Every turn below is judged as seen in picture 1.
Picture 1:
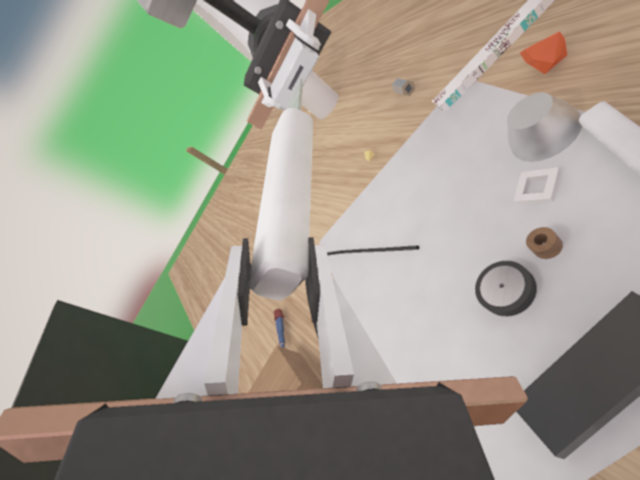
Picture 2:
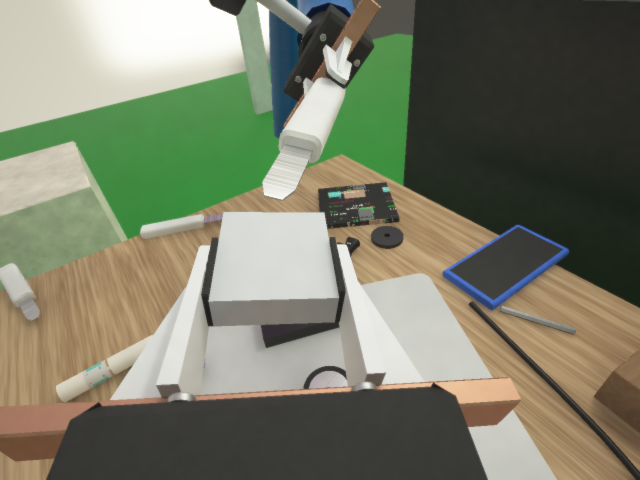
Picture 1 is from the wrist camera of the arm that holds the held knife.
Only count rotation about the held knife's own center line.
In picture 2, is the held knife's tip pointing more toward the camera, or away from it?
toward
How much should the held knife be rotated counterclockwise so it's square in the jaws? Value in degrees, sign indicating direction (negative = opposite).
+23.7
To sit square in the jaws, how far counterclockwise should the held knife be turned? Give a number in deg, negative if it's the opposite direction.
+23.7
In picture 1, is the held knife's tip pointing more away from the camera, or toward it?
away
